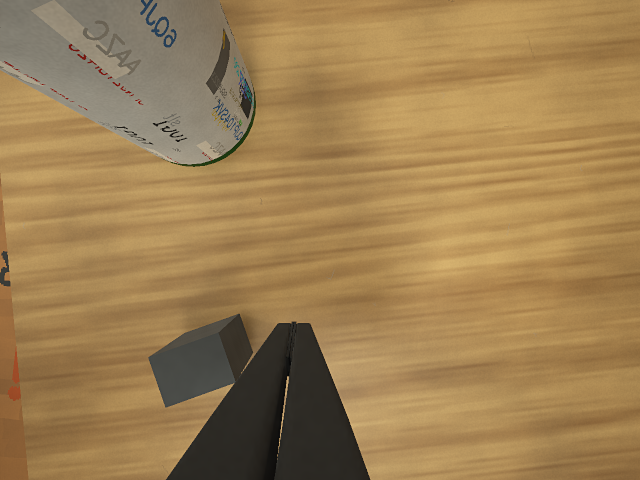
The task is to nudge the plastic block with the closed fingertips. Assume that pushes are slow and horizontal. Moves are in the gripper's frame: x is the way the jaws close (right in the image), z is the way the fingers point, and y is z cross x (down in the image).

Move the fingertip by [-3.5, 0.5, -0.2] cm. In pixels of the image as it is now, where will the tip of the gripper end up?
[213, 343]

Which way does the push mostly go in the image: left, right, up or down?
left

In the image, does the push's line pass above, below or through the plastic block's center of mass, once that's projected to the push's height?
Above it

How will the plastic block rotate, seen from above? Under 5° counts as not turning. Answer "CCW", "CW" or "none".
CCW
